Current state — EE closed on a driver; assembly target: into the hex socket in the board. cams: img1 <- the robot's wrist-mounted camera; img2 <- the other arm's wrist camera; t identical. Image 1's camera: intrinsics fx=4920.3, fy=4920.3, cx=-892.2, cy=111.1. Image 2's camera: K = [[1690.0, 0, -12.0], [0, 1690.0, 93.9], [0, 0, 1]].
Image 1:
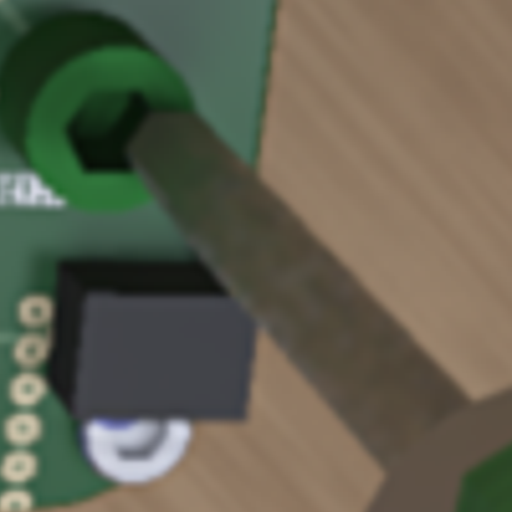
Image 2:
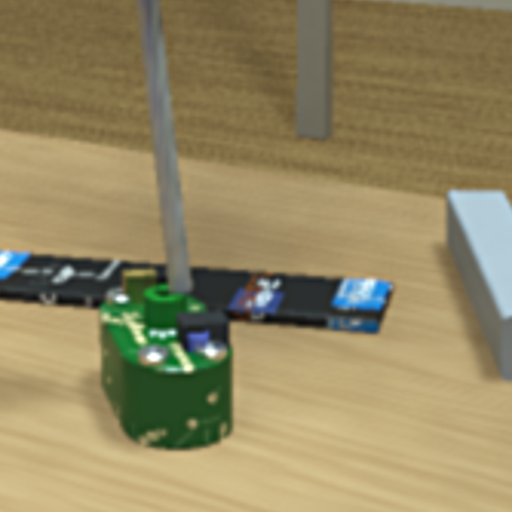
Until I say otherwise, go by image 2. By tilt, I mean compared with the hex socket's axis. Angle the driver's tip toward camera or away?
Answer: away

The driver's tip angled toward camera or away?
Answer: toward

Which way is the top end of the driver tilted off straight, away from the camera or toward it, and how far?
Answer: Away from the camera, 3 degrees

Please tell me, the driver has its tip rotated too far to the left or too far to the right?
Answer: Too far to the right.

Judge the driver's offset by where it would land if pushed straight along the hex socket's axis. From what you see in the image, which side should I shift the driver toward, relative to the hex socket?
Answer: The left

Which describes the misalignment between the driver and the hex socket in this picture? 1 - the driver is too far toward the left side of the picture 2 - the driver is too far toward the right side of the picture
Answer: 2

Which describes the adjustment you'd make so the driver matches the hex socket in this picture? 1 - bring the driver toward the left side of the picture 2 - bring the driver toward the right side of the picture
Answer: 1
